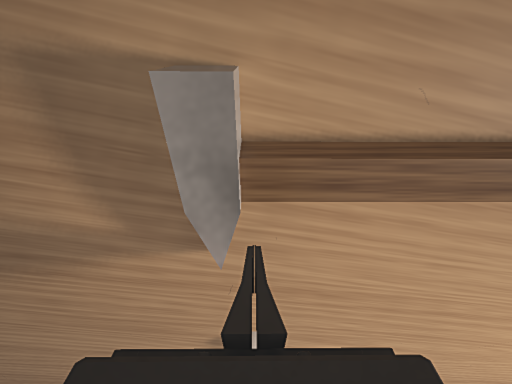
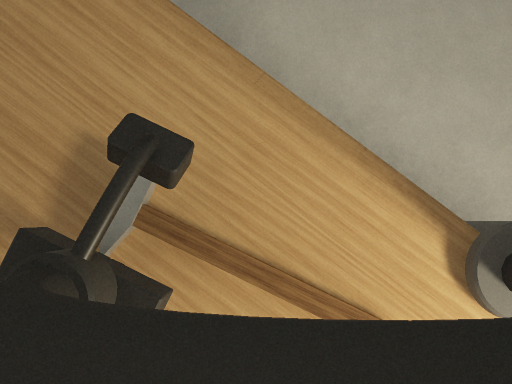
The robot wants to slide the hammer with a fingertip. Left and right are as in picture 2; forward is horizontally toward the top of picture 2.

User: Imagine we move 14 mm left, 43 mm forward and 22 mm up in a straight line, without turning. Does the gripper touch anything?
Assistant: Yes.
